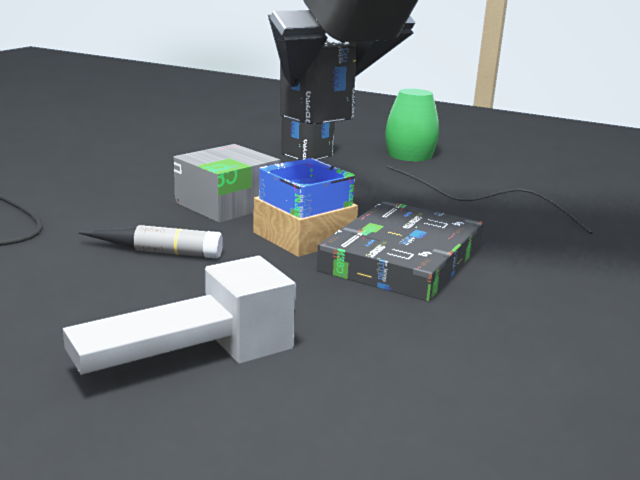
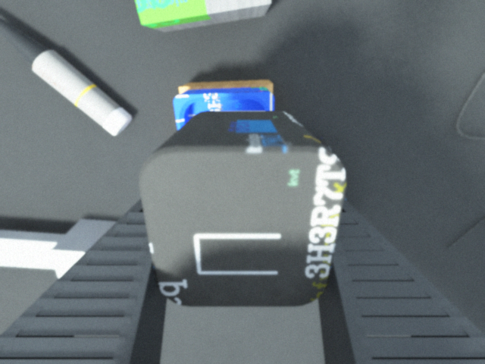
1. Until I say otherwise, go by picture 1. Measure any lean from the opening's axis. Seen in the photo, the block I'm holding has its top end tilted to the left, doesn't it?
Yes
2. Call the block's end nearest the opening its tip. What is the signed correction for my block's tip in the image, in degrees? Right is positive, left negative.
-2°
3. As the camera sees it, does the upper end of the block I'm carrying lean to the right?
No
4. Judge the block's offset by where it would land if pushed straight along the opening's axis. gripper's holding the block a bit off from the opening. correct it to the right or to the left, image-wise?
to the left
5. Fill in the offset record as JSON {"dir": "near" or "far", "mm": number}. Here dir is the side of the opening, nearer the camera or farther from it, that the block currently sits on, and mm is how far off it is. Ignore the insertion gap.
{"dir": "far", "mm": 7}
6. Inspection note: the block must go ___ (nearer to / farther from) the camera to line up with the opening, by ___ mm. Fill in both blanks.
Nearer to, 7 mm
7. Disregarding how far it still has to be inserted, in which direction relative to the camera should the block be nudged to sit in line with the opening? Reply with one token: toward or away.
toward
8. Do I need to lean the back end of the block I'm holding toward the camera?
Yes.
